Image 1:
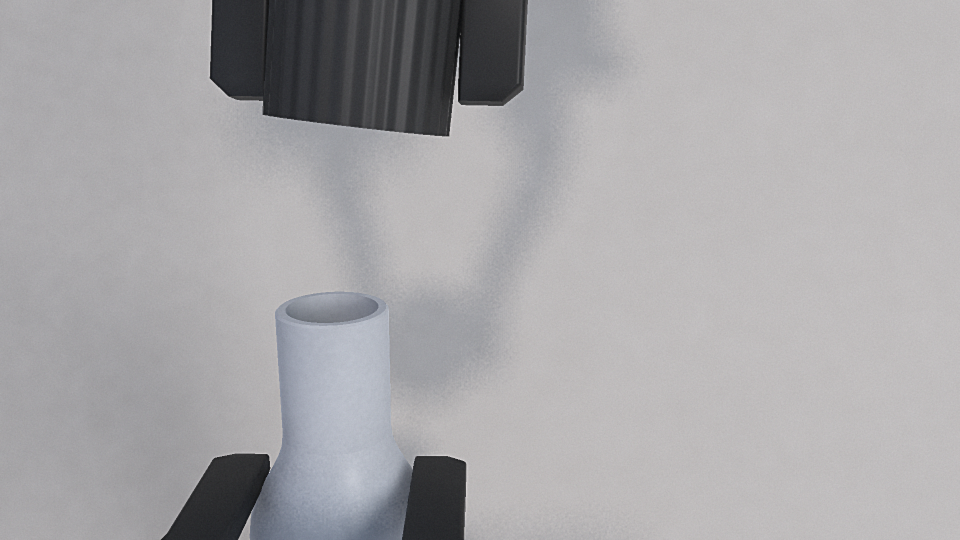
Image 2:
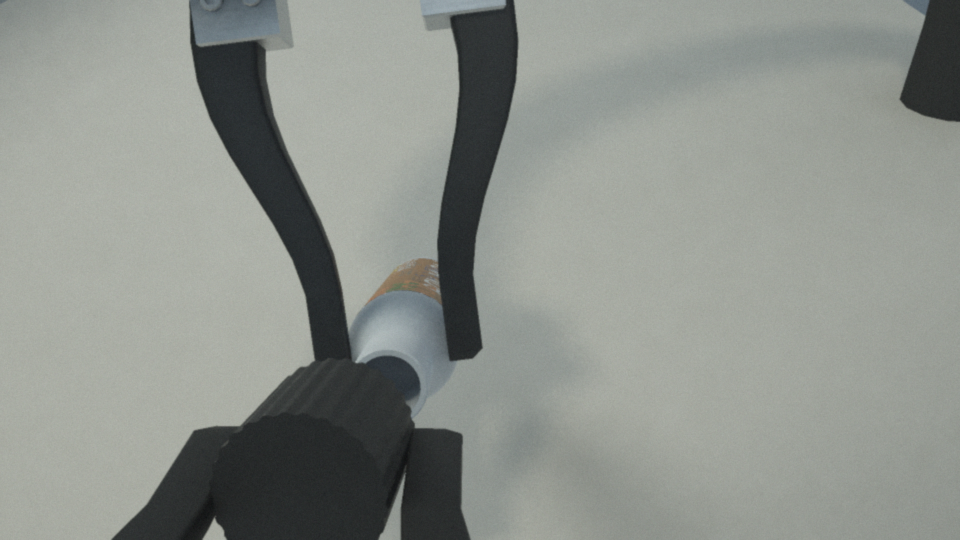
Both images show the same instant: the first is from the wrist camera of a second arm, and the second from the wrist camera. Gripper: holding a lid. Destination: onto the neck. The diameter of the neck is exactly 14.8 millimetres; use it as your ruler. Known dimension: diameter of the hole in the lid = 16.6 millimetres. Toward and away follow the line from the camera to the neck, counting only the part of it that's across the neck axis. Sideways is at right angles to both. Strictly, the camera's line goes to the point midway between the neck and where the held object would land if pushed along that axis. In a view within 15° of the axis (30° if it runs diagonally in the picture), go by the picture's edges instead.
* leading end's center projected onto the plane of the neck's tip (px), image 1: (363, 310)

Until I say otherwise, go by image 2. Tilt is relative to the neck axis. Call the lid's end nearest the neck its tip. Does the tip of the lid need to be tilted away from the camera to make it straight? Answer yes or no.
yes
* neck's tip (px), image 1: (332, 307)
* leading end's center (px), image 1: (357, 125)
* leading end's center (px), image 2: (340, 429)
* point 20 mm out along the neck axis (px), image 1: (326, 156)
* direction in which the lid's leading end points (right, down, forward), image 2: [0.08, -0.21, 0.98]
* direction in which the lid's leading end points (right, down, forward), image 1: [-0.12, 0.97, 0.19]
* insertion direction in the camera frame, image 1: [-0.01, 0.96, 0.27]
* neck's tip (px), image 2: (387, 387)
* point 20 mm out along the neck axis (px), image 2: (373, 423)
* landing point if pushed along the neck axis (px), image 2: (363, 385)

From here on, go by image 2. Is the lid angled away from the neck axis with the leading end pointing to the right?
yes

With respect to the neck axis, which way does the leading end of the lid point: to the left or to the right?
right

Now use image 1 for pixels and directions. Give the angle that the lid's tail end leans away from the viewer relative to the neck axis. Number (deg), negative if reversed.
3

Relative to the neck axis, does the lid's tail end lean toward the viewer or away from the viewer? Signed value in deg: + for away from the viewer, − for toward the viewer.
3

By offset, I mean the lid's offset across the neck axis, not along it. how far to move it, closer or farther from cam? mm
farther, 1.8 mm

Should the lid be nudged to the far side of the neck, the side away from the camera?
Yes
